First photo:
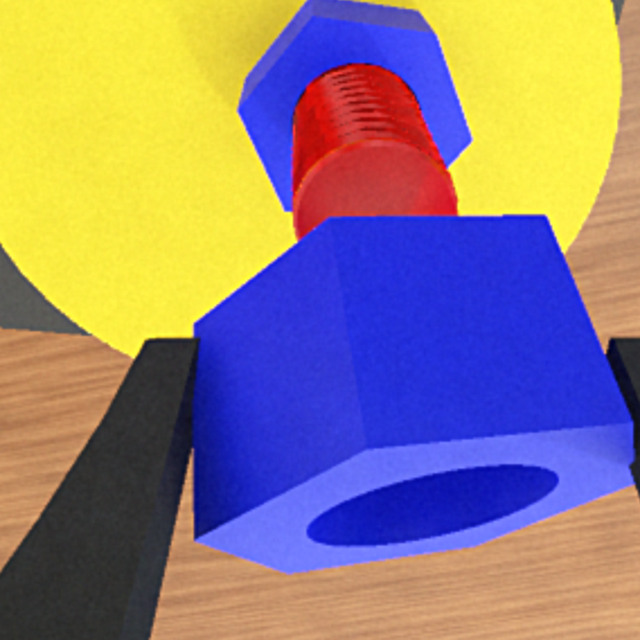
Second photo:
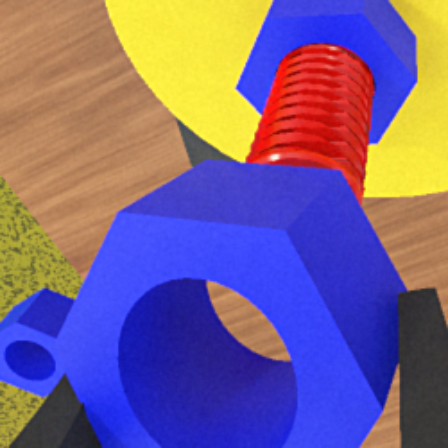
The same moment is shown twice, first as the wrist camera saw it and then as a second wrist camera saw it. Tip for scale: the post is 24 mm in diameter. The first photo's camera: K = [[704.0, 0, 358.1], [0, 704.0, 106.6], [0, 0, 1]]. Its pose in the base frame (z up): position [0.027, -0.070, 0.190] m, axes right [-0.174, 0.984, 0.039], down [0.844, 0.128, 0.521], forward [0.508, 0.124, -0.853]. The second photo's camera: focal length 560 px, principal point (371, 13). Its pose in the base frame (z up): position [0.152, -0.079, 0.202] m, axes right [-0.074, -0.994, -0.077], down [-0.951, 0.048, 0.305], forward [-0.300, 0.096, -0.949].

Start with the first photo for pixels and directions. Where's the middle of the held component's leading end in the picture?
(391, 311)
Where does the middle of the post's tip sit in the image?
(376, 219)
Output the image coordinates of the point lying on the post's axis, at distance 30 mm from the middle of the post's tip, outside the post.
(406, 368)
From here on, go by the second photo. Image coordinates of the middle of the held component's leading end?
(275, 285)
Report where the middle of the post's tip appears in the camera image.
(299, 201)
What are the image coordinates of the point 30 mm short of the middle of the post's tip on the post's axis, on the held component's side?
(262, 371)
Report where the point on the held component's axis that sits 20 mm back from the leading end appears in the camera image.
(205, 374)
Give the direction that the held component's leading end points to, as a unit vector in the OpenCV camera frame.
[0.26, -0.07, 0.96]
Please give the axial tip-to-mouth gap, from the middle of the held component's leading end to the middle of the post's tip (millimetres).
18.3 mm
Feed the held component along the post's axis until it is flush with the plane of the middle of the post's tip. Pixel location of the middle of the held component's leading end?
(296, 194)
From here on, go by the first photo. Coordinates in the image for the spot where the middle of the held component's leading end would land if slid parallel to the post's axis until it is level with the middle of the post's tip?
(376, 231)
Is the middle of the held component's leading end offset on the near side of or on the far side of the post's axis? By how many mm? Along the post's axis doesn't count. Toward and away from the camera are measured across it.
far side, 1.9 mm
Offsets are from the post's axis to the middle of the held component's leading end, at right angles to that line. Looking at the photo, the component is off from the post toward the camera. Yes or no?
No
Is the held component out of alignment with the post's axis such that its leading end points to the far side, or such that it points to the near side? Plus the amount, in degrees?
near side, 27.7°
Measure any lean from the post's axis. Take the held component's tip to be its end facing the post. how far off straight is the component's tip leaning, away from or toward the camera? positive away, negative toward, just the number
-27.7°
